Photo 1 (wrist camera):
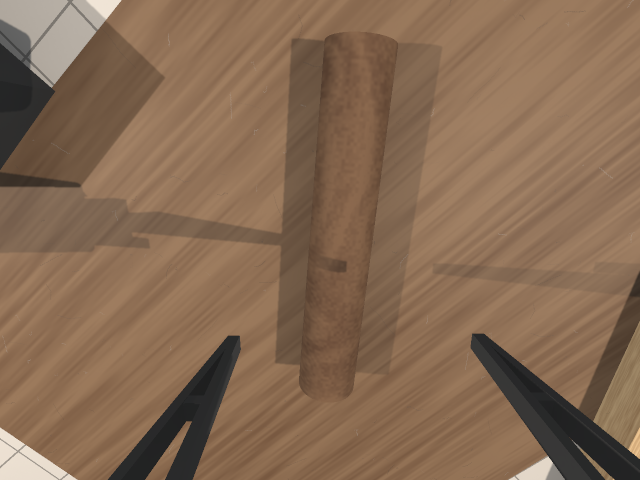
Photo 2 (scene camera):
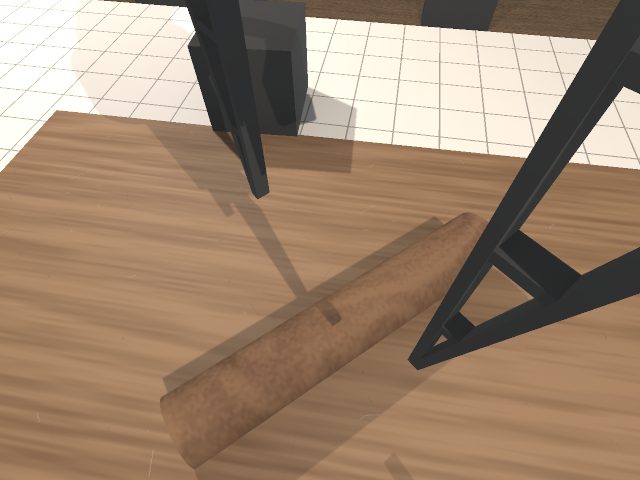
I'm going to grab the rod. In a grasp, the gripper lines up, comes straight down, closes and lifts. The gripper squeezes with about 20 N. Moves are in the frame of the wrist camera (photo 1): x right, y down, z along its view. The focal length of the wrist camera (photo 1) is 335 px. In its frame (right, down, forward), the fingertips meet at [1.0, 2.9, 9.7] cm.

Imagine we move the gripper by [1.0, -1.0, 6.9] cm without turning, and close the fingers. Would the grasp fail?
No.
